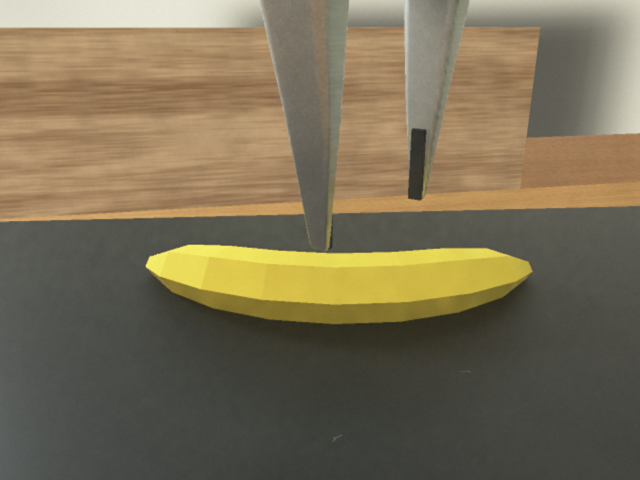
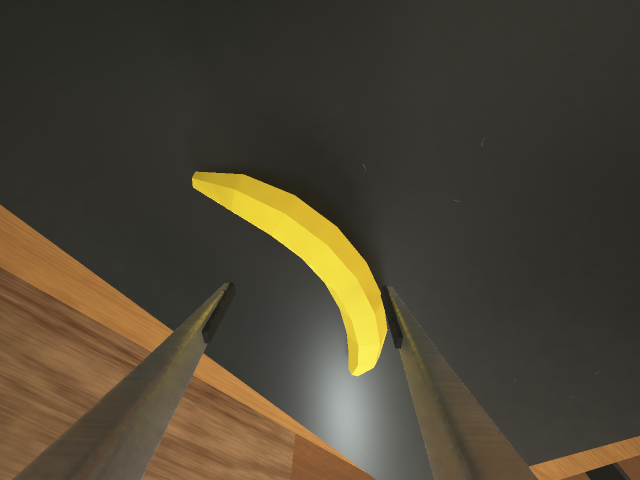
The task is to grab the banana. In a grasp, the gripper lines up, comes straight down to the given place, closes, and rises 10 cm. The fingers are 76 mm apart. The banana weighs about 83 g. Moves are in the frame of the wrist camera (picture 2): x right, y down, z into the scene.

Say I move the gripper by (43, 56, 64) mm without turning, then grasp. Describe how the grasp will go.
It's held firmly, and lifts cleanly.

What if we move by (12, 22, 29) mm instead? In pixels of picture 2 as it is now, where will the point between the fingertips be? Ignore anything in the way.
(328, 314)

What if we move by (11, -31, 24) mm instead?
(327, 231)

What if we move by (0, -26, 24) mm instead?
(308, 239)
